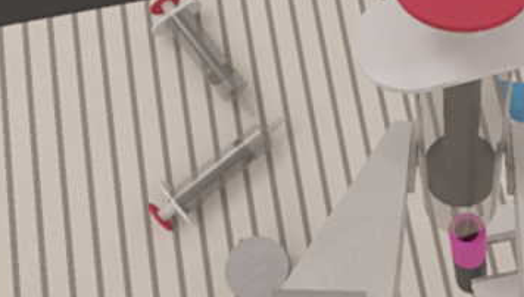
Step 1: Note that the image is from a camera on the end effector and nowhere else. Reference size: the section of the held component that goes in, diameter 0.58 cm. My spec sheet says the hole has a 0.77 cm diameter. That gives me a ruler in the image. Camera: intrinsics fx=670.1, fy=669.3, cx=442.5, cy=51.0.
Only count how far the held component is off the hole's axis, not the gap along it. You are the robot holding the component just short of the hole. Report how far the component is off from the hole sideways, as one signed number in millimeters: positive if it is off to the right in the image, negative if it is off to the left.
-2.1 mm

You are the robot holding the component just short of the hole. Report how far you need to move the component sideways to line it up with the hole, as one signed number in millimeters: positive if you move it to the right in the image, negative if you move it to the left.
+2.1 mm

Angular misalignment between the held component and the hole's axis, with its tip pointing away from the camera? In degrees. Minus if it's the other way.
-3

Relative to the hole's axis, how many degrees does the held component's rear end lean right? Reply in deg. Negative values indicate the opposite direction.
3

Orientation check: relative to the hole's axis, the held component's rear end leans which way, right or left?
right

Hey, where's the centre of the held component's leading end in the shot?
(460, 230)

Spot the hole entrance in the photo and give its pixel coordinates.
(467, 230)

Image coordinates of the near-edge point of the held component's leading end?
(460, 237)

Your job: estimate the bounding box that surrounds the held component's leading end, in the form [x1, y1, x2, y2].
[452, 223, 467, 237]

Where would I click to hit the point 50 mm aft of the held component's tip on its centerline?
(461, 151)

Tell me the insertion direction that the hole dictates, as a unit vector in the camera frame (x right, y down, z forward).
[0.06, 0.56, 0.83]

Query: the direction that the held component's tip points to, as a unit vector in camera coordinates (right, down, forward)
[0.01, 0.61, 0.79]

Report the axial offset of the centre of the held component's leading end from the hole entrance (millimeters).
1.6 mm

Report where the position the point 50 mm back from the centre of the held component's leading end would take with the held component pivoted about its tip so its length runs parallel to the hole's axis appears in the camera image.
(452, 163)

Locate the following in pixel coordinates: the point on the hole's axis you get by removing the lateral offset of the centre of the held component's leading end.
(466, 228)

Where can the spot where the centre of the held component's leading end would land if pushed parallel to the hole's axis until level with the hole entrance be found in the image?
(460, 232)
